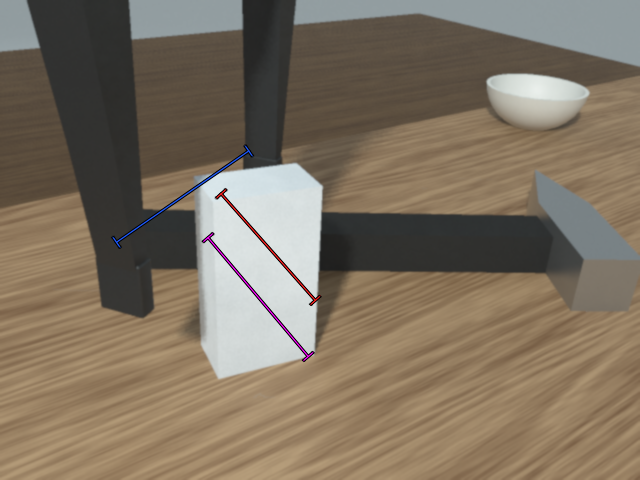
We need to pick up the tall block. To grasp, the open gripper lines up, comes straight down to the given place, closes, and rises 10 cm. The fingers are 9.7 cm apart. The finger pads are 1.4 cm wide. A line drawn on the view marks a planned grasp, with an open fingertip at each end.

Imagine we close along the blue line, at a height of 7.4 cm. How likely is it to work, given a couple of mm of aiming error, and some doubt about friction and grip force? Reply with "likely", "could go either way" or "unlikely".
unlikely
